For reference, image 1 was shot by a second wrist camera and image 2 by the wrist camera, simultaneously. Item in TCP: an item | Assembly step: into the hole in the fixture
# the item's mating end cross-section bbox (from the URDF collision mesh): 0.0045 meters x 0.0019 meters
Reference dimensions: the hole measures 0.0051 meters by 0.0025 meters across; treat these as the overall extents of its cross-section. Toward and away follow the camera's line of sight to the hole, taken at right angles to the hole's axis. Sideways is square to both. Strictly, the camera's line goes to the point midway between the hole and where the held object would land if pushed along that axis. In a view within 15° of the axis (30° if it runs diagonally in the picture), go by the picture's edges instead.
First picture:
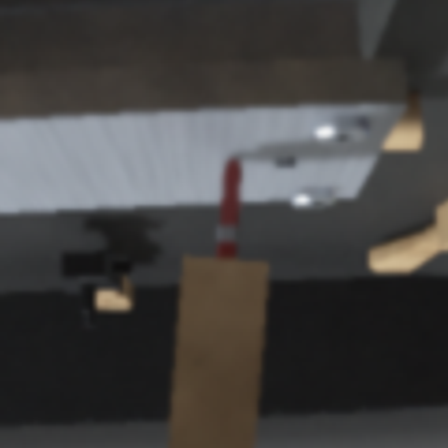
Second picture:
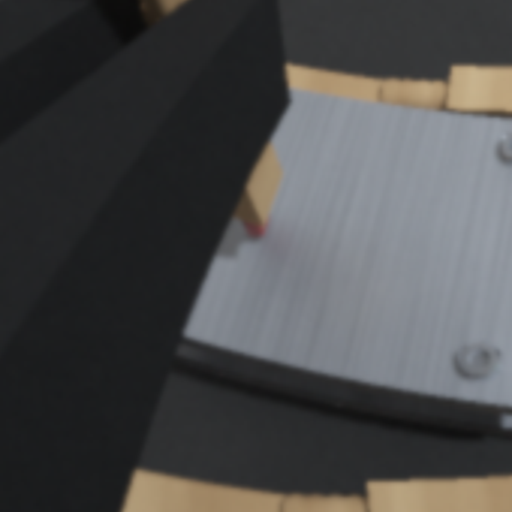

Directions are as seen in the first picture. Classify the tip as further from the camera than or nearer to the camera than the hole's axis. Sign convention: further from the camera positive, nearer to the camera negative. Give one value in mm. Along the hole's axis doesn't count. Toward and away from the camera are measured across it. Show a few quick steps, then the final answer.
The first picture: tip at [233, 162], hole at [286, 162]
The second picture: tip at [261, 228], hole at [235, 200]
Let g be the gap along the axis, d the offset away from the first picture's camera, and s the offset to the right in the first picture
s ≈ -5.3 mm
In the first picture it looks -0.3 mm out along the axis: 0.98 g + 0.21 d = -0.3
In the second picture it looks 0.9 mm across the axis (right is positive): 0.71 d - 0.7 s = 0.9
Solving: g = 0.5 mm, d = -4.0 mm
So: -4.0
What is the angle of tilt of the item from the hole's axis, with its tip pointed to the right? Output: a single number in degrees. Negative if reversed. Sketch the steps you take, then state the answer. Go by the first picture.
Tip at [233, 162]
20 mm back along its center line: [218, 361]
If it were straight, that would be at [242, 361]
The difference has a component of 23.8 px to the left
At about 10.14 px/mm, that's 23.8 / 10.14 = 2.3 mm
Its tail end leans asin(2.3 / 20) = 7° that way, so its tip points to the right
So: 7
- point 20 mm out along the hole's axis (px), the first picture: [295, 355]
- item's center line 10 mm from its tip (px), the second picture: [245, 193]
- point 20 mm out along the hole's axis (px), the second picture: [185, 119]
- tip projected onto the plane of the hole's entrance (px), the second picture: [262, 230]
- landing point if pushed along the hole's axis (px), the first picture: [233, 157]
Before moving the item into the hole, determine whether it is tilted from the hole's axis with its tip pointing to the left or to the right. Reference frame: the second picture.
left
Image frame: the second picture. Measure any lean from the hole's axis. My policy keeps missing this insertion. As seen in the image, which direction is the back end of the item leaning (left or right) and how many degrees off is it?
Right, 5 degrees
